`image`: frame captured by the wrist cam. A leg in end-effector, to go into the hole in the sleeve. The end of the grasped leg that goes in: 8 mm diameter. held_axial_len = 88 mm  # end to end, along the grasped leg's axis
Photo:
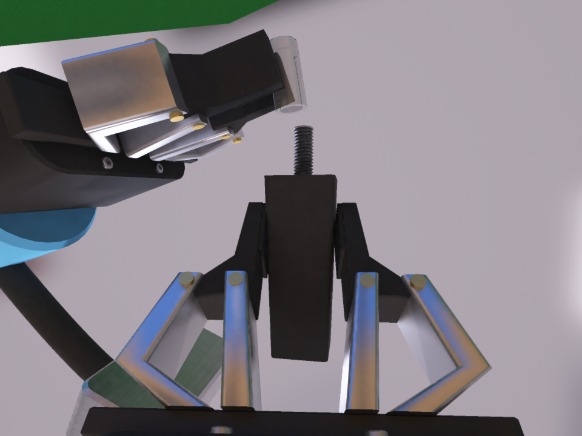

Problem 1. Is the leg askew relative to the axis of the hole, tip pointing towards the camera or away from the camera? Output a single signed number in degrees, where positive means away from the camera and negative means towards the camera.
+1

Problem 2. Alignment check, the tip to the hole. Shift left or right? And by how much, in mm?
Left, 3.5 mm

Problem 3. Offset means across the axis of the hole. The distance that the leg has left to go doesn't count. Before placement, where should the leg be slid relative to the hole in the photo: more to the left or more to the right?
It should be slid more to the left.

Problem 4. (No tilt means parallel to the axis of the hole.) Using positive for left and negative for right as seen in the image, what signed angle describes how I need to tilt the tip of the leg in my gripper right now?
9°

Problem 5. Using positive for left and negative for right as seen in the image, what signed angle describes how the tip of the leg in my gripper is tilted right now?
-9°
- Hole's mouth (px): (291, 109)
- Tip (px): (303, 127)
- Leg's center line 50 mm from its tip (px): (303, 254)
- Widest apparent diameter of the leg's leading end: 19 px
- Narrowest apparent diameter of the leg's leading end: 5 px
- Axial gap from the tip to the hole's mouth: 7.8 mm
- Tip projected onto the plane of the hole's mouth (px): (300, 107)
